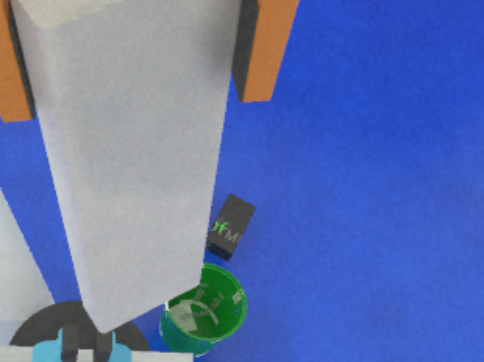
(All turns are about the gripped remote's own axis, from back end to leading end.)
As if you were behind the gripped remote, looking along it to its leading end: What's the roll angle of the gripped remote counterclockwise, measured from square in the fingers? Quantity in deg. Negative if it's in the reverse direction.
24
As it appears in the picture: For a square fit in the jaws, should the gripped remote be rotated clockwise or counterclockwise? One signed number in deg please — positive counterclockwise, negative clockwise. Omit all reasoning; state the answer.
-24
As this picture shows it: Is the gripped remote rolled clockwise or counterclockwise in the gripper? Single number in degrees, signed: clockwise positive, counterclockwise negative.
-24
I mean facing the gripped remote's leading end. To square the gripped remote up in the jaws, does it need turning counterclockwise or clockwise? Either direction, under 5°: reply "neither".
counterclockwise
